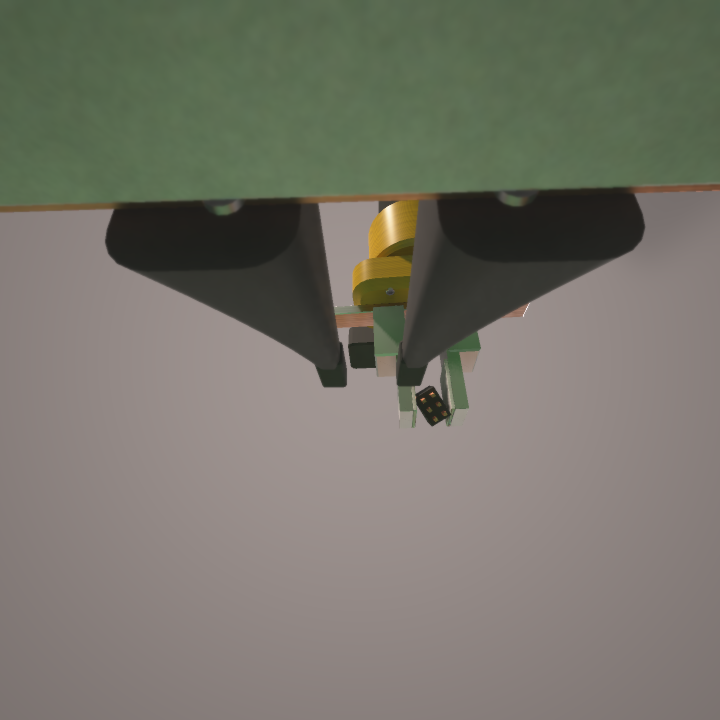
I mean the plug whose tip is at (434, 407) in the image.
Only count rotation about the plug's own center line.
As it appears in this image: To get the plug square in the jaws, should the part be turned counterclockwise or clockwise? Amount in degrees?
clockwise, 29 degrees

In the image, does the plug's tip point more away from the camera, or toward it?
toward

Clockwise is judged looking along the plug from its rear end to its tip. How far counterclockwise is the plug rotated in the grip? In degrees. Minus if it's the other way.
-29
